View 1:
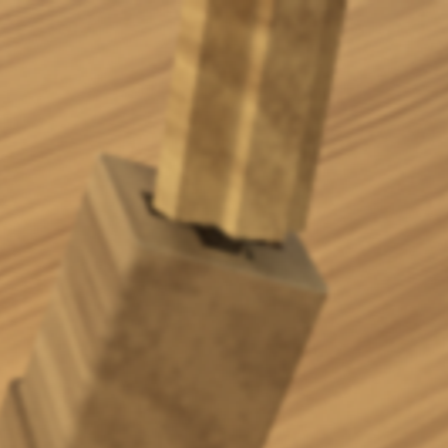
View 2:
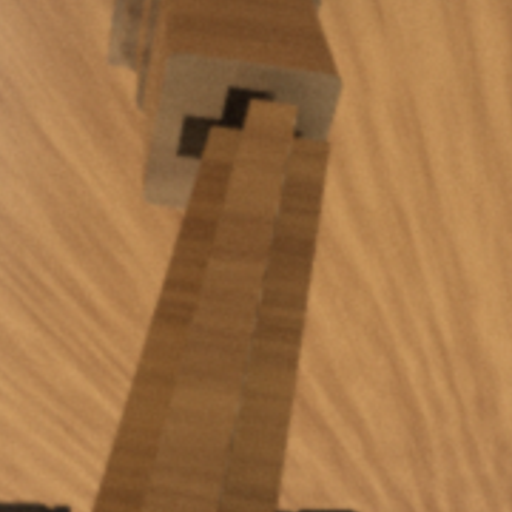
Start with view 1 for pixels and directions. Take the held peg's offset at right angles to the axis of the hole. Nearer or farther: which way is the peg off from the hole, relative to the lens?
Nearer

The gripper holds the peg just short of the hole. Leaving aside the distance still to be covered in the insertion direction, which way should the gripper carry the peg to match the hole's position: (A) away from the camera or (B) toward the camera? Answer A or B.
A

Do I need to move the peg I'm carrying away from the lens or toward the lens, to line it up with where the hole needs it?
I need to move it away from the lens.

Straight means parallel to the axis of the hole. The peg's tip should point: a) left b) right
a

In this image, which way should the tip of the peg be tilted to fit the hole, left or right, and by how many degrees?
Left, 11 degrees

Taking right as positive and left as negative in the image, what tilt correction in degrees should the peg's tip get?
-11°

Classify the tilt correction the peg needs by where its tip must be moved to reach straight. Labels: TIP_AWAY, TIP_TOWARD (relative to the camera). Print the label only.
TIP_AWAY

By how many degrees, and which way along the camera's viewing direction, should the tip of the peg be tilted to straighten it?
8° away from the camera

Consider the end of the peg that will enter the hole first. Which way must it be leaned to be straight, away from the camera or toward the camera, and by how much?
Away from the camera, 8°

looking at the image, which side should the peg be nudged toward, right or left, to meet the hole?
left

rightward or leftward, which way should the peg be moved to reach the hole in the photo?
leftward
